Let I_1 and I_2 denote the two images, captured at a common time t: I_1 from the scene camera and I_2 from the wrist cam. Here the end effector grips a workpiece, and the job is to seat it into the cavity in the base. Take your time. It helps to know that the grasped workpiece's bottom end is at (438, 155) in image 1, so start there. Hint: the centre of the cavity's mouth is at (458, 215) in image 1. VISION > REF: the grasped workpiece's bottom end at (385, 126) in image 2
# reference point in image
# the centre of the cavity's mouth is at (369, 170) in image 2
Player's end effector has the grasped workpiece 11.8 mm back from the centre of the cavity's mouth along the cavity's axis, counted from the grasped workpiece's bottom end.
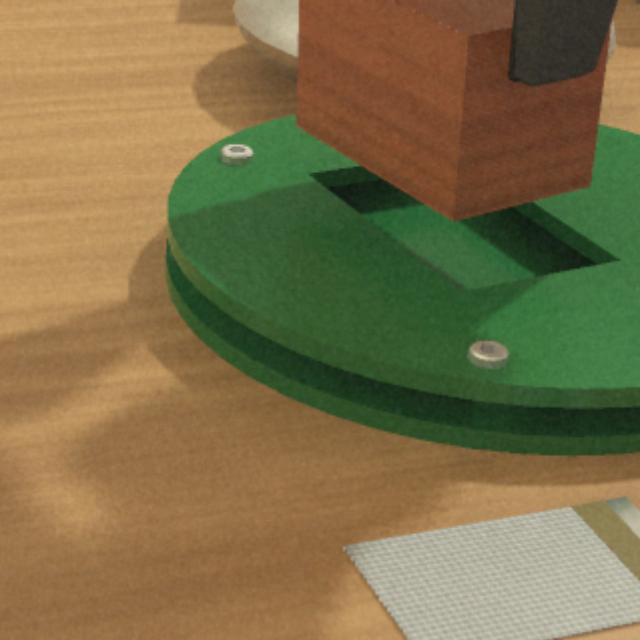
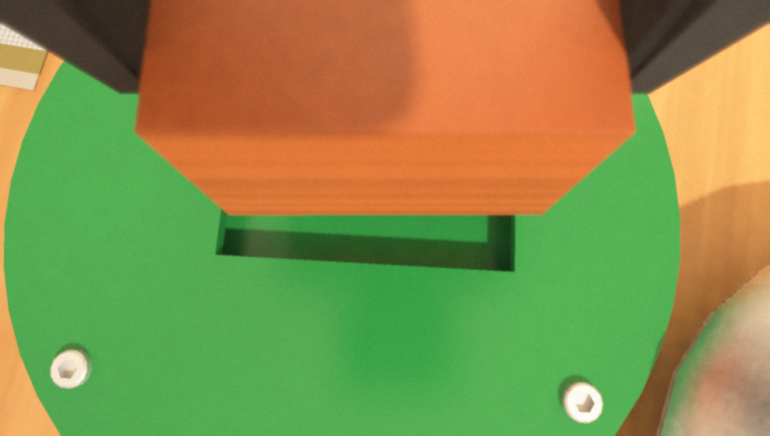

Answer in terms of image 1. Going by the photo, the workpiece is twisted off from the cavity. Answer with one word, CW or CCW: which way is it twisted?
CCW
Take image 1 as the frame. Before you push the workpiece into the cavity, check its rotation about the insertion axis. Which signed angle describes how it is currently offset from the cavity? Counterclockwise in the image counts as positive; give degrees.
+3°
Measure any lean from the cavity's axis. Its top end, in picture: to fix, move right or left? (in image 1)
right
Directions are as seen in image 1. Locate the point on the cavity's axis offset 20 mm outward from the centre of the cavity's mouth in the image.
(471, 116)
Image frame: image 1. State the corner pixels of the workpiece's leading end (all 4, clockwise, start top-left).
(296, 126), (425, 98), (590, 186), (453, 221)
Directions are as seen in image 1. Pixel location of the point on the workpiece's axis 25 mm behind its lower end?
(448, 25)
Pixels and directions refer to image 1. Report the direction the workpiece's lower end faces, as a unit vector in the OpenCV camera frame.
[-0.03, 0.84, 0.55]
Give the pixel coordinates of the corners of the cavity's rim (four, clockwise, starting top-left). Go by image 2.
(237, 77), (516, 90), (514, 272), (215, 254)
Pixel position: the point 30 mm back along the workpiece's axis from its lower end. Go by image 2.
(384, 16)
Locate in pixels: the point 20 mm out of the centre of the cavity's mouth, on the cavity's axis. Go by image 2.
(363, 131)
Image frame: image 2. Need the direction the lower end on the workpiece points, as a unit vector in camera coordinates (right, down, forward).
[0.00, 0.25, 0.97]
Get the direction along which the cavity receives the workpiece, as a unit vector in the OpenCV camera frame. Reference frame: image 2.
[0.02, 0.21, 0.98]
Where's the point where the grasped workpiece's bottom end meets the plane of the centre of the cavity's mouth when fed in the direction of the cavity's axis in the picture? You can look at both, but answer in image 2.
(386, 149)
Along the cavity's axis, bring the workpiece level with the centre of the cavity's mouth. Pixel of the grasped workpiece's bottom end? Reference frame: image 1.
(431, 212)
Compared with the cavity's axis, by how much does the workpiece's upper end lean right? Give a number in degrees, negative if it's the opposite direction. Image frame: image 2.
1
